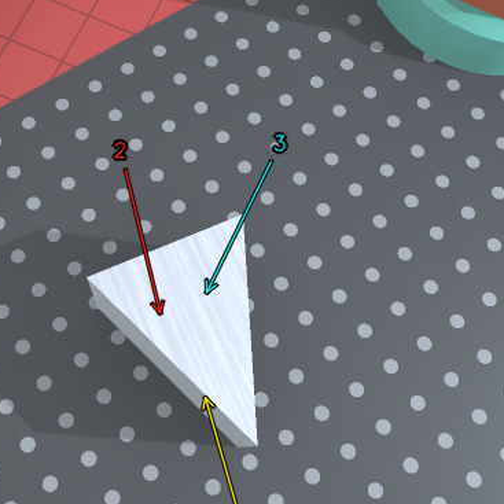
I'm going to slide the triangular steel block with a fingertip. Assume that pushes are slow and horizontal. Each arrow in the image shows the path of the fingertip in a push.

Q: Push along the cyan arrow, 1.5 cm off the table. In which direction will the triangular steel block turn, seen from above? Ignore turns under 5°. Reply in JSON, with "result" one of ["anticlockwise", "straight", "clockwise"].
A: {"result": "straight"}
